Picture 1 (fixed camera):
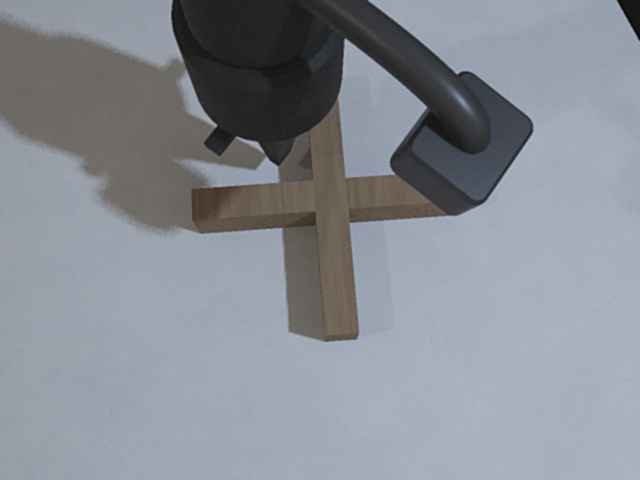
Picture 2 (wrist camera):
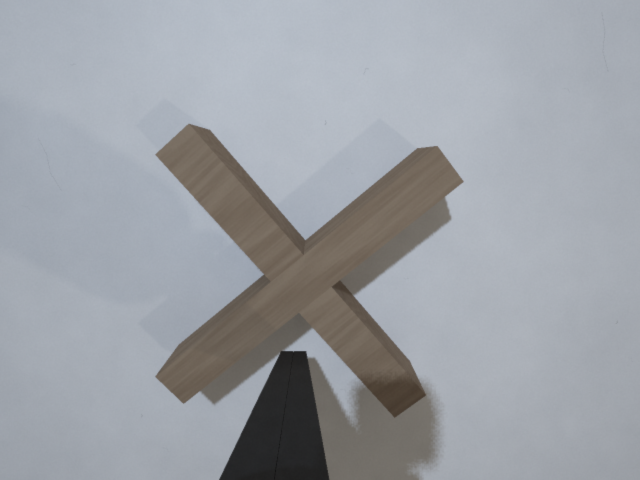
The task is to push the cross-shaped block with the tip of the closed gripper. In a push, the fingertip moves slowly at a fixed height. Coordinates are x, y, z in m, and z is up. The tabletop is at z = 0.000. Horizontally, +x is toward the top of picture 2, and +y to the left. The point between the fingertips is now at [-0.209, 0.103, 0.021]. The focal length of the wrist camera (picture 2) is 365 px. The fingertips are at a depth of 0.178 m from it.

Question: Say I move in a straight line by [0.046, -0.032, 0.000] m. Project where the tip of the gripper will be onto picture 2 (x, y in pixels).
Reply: [362, 264]

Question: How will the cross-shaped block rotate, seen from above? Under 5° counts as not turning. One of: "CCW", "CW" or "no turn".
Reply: CCW

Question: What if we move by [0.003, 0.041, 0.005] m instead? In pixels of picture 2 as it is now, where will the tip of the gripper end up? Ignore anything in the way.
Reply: [205, 355]

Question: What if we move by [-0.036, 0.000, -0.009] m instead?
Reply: [295, 408]
